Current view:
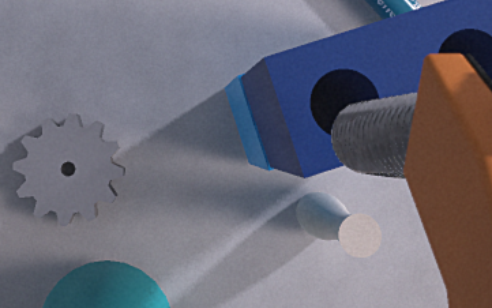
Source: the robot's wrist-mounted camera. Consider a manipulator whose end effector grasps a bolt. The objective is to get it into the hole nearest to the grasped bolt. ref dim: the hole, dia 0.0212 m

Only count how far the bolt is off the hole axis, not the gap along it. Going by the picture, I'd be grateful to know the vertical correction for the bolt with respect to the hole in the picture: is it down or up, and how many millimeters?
Up, 10 mm
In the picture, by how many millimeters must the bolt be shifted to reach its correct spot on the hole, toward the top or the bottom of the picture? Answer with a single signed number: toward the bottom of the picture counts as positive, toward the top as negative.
-10 mm
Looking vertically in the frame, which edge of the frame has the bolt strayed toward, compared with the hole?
The bottom edge
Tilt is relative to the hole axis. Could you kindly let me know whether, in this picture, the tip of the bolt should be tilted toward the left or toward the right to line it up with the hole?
The tip should be tilted toward the right.
